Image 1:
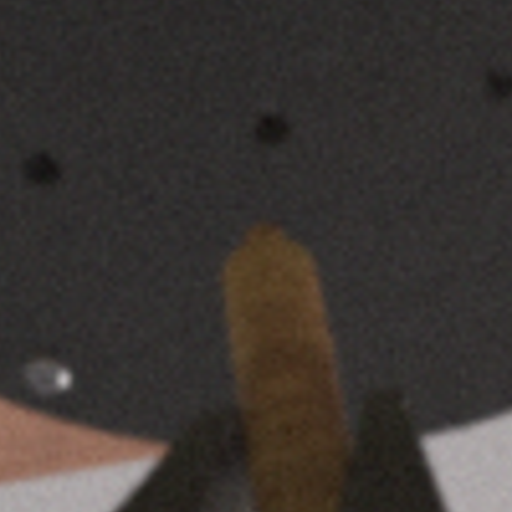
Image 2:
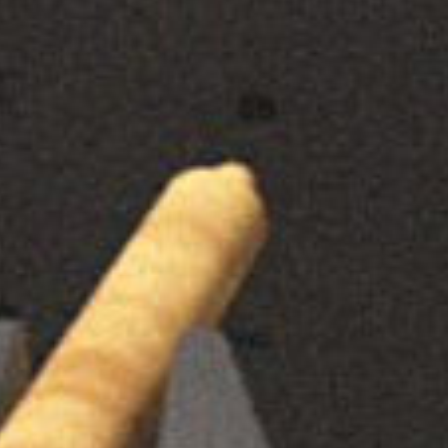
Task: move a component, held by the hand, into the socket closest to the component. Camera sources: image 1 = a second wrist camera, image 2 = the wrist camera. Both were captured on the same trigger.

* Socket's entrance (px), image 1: [270, 128]
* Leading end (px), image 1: [263, 238]
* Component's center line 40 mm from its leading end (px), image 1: [306, 494]
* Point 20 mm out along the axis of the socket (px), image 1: [264, 222]
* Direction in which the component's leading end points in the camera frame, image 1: [-0.19, -0.61, 0.77]
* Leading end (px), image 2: [235, 184]
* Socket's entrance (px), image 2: [256, 112]
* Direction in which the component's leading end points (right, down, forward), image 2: [0.24, -0.47, 0.85]
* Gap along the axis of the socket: 18.7 mm
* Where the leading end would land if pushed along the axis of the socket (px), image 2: [265, 89]
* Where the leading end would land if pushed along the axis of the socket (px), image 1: [268, 150]
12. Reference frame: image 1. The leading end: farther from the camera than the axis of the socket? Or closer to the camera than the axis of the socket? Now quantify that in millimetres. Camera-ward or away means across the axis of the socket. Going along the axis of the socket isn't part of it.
Farther, 2.8 mm
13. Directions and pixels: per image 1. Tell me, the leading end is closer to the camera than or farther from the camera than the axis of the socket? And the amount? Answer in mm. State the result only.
Farther, 2.8 mm
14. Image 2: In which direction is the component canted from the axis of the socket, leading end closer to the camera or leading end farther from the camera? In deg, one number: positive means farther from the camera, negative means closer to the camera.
1
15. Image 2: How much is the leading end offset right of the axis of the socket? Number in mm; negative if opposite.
0.2
